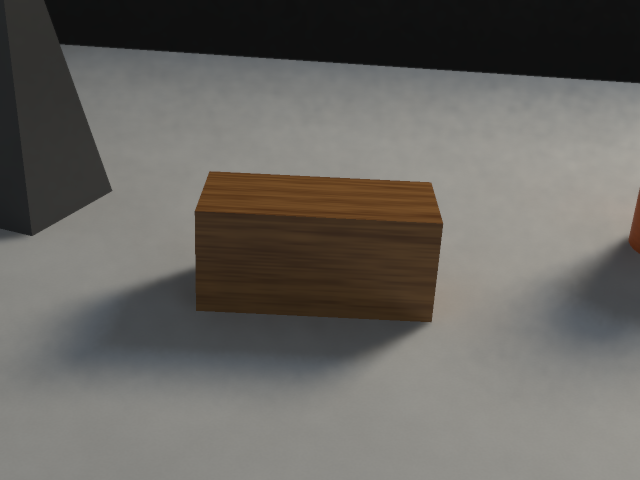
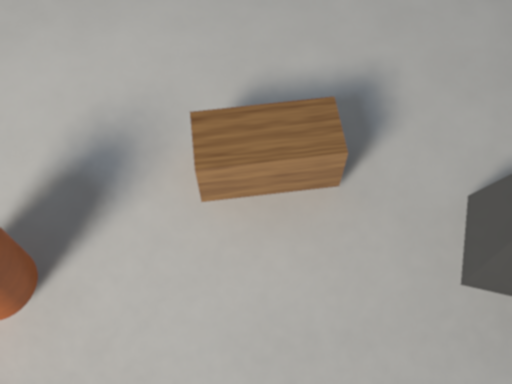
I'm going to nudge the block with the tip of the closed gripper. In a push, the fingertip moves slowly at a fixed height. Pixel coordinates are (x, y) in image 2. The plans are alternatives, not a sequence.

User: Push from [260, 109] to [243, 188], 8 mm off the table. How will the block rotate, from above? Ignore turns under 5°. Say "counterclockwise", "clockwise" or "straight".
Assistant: counterclockwise

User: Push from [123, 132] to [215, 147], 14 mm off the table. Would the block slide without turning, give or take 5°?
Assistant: Yes

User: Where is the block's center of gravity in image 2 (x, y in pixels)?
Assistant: [266, 150]

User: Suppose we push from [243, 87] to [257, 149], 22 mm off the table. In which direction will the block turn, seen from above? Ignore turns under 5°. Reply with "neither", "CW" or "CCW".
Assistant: CCW

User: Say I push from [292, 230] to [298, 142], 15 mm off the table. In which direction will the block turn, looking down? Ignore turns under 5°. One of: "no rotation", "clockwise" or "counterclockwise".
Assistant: counterclockwise

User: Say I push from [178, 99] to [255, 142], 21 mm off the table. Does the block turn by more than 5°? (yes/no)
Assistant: yes

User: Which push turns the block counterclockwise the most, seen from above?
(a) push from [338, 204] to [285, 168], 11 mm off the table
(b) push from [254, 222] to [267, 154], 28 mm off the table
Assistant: (a)

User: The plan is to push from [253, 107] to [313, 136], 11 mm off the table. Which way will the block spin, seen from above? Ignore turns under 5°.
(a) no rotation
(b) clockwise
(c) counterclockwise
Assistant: b

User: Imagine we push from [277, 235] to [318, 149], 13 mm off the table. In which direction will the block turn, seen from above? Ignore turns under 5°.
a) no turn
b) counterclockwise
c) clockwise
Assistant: b
